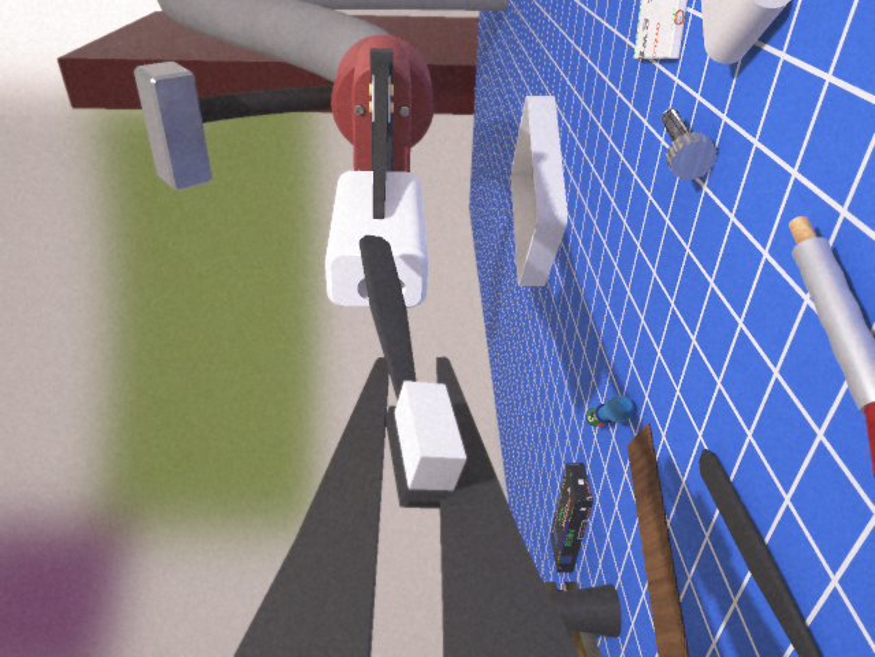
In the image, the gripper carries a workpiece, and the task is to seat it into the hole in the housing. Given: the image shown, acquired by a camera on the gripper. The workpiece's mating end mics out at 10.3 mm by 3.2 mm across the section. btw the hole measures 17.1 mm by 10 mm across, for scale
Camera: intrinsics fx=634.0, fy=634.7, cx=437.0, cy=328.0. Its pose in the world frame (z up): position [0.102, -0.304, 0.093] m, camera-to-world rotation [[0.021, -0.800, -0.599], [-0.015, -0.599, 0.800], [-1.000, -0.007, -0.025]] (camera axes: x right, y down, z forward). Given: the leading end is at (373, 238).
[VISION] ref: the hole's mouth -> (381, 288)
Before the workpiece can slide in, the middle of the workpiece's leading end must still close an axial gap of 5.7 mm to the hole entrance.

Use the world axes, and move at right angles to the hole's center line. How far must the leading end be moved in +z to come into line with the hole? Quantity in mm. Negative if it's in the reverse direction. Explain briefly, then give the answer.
Move right ≈ 3.3 mm, along [-0.06, 0.04, -1.00]
Move away from the camera ≈ 23.2 mm, along [-1.00, 0.00, 0.06]
z: 3.3 × -1.0 + 23.2 × 0.06 = -1.9 mm
=> -1.9

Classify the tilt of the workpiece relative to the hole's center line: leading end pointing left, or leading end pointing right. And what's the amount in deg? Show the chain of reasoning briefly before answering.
Leading end at (373, 238)
50 mm back along its center line: (392, 329)
If it were straight, that would be at (369, 331)
The difference has a component of 23.6 px right
At about 3.84 px/mm, that's 23.6 / 3.84 = 6.1 mm
Its tail end leans asin(6.1 / 50) = 7° that way, so its leading end points left
=> left, 7°

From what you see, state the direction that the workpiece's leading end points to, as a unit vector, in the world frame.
[0.00, 0.99, 0.17]

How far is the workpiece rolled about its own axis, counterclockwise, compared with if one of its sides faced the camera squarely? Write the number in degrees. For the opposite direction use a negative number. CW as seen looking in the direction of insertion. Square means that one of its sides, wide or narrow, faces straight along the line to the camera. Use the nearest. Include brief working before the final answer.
Across its leading end, its midline runs from (364, 236) to (382, 239)
Square to the camera, that would run from (364, 240) to (382, 236)
So it's rolled about 23° clockwise
=> -23

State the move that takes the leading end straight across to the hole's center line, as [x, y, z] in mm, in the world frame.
[-23.4, 0.1, -1.8]

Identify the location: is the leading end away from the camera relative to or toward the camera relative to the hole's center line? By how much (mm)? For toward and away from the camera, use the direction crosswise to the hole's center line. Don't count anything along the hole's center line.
toward, 23.2 mm

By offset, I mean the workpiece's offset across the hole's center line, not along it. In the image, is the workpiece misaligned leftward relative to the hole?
Yes

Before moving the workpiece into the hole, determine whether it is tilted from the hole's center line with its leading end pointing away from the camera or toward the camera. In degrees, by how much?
away, 1°

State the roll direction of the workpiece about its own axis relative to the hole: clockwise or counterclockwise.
clockwise

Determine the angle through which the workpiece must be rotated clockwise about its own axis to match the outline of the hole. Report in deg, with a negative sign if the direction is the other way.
-13

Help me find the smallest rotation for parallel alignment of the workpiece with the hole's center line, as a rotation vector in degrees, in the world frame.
[-7, 0, 0]

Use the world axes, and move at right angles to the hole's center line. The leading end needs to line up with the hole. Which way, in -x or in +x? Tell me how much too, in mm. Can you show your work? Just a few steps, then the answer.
Move right ≈ 3.3 mm, along [-0.06, 0.04, -1.00]
Move away from the camera ≈ 23.2 mm, along [-1.00, 0.00, 0.06]
x: 3.3 × -0.06 + 23.2 × -1.0 = -23.4 mm
=> -x, 23.4 mm

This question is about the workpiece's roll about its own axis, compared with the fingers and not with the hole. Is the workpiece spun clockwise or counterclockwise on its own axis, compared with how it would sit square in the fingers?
clockwise

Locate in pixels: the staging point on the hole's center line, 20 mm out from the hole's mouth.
(380, 322)

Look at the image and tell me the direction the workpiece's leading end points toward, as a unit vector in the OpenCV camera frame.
[-0.18, -0.59, 0.79]

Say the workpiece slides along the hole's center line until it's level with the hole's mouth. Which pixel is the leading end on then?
(373, 229)

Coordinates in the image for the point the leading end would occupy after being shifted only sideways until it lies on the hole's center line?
(381, 297)
